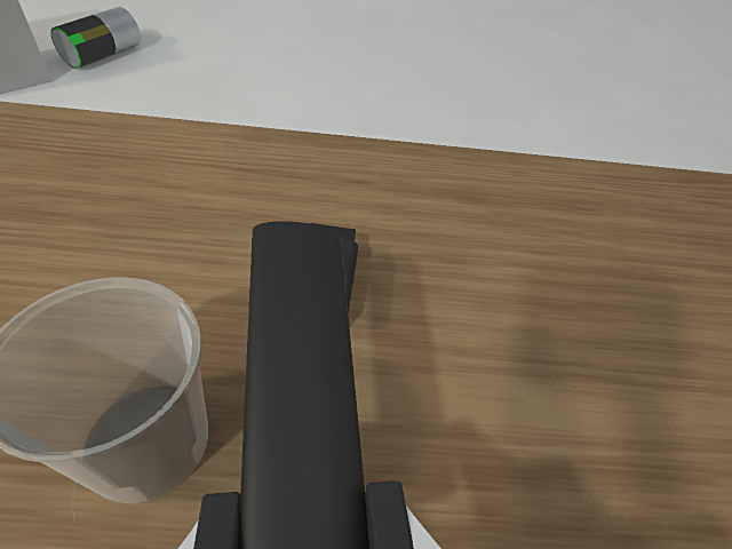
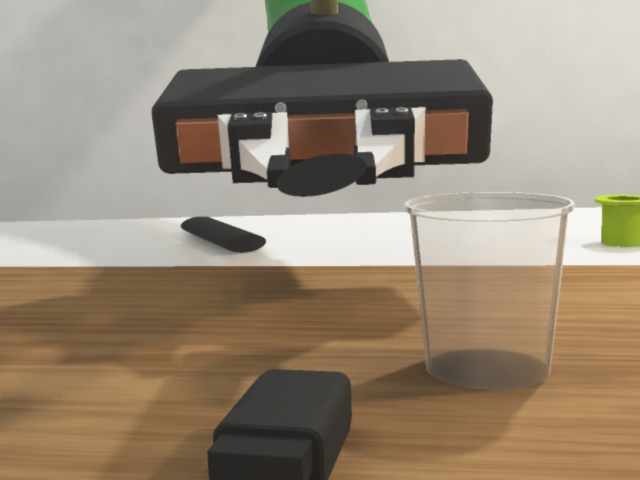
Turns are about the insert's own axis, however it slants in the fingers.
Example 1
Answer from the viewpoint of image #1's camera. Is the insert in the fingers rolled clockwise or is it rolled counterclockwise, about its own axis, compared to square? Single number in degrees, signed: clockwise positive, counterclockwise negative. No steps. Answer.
11
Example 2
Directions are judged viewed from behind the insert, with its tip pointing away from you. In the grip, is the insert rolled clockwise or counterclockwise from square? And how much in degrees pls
Clockwise, 11 deg
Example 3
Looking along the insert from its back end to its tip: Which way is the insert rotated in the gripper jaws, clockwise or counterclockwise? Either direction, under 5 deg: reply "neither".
Clockwise
